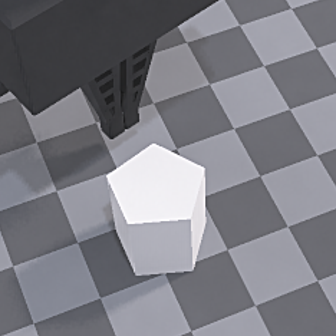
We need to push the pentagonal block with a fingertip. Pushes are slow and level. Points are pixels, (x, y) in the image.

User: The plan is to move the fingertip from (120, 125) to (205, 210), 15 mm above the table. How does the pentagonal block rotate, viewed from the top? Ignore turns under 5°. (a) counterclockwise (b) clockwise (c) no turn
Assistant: b
